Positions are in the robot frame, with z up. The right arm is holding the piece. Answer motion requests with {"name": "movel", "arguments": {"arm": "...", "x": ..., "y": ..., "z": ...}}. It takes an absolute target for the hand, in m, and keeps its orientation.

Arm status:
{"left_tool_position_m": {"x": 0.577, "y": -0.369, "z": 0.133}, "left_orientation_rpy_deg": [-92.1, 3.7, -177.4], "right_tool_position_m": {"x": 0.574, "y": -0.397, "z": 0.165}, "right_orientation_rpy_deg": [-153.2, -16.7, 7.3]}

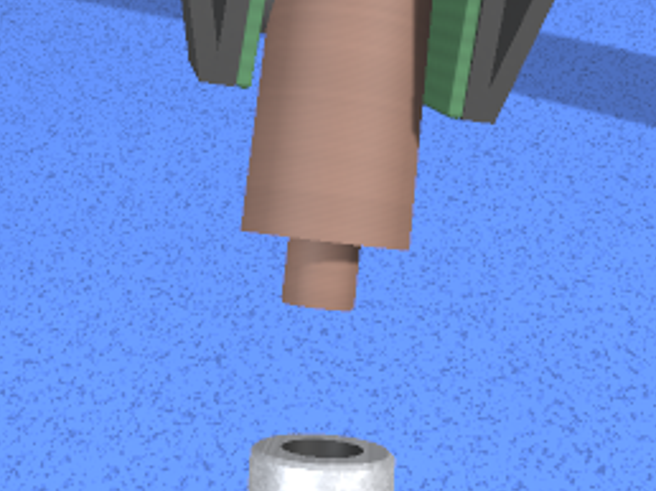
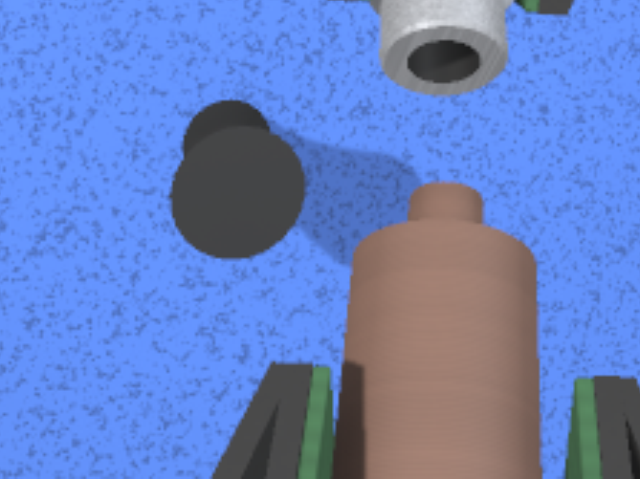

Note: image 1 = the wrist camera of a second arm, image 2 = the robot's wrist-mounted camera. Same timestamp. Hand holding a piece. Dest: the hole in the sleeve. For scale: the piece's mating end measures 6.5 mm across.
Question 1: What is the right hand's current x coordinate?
0.574 m

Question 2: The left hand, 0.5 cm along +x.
{"name": "movel", "arguments": {"arm": "left", "x": 0.582, "y": -0.369, "z": 0.133}}
